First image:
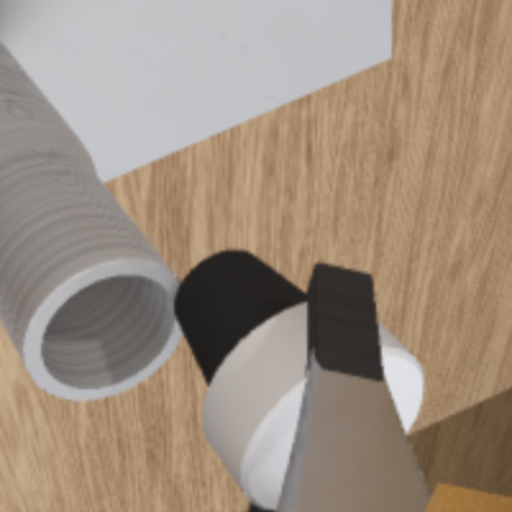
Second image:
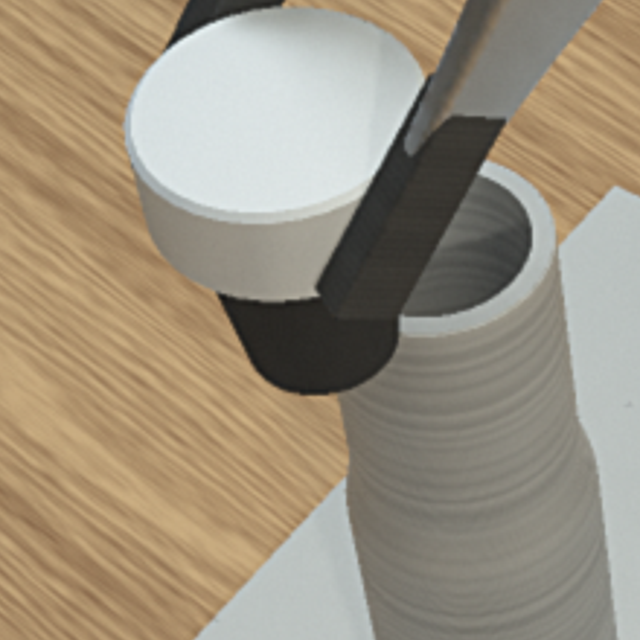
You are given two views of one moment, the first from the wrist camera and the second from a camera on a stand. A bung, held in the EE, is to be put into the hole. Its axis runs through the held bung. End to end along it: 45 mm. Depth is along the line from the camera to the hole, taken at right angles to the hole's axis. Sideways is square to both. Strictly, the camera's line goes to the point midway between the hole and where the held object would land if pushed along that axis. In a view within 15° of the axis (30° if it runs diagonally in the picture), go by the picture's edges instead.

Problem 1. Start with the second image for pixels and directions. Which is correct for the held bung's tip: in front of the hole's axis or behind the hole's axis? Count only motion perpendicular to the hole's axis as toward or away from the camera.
In front
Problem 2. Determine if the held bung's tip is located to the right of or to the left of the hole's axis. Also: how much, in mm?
Left, 18 mm
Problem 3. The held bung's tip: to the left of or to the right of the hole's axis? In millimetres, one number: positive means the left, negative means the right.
18
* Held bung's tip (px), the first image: x=220, y=292
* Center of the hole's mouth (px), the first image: x=110, y=334
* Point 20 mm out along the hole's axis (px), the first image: x=152, y=397
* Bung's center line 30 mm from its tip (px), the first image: x=294, y=383
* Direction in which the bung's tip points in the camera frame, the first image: [-0.52, -0.63, 0.57]
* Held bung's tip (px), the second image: x=323, y=337
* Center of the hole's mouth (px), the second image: x=432, y=242
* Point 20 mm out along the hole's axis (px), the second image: x=416, y=144
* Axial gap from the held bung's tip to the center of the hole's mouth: 2 mm
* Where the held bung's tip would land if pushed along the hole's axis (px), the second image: x=325, y=348
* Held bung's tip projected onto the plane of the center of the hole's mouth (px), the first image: x=214, y=286
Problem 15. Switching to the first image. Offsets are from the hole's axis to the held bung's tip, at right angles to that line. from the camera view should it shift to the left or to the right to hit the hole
to the left
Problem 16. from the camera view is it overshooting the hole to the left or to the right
to the right
